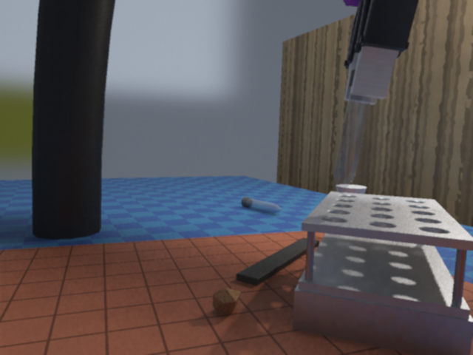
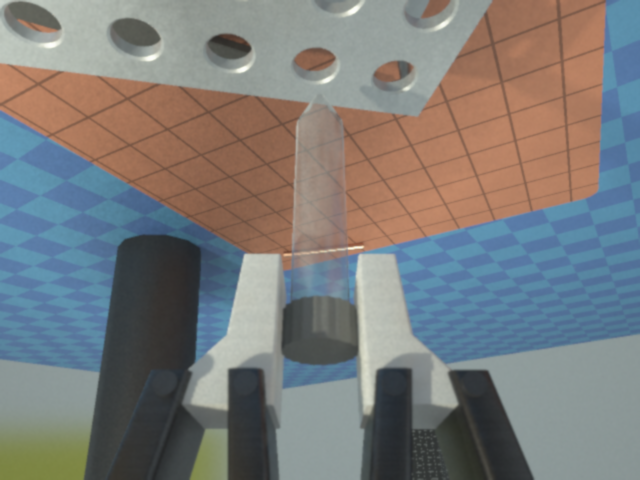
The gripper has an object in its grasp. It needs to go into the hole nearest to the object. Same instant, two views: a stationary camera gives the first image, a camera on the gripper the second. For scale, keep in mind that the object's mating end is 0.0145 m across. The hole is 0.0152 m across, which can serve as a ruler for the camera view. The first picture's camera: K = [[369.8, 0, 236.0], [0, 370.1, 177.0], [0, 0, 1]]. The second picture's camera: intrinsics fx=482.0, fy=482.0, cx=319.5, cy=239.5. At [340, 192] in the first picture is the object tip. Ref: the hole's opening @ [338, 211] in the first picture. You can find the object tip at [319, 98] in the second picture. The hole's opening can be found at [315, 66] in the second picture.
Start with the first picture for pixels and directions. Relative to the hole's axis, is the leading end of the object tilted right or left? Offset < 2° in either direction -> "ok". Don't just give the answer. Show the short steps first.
Leading end at [340, 192]
50 mm back along its center line: [354, 123]
If it were straight, that would be at [345, 122]
The difference has a component of 9.7 px right
At about 1.49 px/mm, that's 9.7 / 1.49 = 6.5 mm
Its tail end leans asin(6.5 / 50) = 7° that way, so its leading end points left
Final answer: left

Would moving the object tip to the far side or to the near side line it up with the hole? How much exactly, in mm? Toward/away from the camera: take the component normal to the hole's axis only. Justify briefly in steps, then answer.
The first picture: leading end at [340, 192], hole at [338, 211]
The second picture: leading end at [319, 98], hole at [315, 66]
Let g be the gap along the axis, d the offset away from the first picture's camera, and s the offset to the right in the first picture
s ≈ 0.4 mm
In the first picture it looks 13.6 mm out along the axis: 0.98 g + 0.18 d = 13.6
In the second picture it looks 0.8 mm across the axis (right is positive): -0.98 d + 0.2 s = 0.8
Solving: g = 14.0 mm, d = -0.7 mm
Final answer: far side, 0.7 mm

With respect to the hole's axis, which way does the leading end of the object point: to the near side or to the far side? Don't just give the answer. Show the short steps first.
If it were straight, the object would be seen about 82° from end-on
It's seen about 87° from end-on
Its tail end leans 87 - 82 = 5° to the far side, so its leading end points to the near side
Final answer: near side
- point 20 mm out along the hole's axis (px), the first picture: [340, 184]
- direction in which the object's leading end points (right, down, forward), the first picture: [-0.18, 0.98, 0.07]
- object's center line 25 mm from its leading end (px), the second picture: [319, 155]
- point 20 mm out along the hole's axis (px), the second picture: [318, 113]
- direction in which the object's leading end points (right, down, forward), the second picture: [0.00, -0.84, 0.55]
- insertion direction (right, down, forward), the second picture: [-0.05, -0.90, 0.42]
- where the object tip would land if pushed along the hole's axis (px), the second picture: [317, 66]
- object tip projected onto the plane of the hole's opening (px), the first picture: [339, 212]

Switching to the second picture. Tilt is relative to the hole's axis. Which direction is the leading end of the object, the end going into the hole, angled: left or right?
right
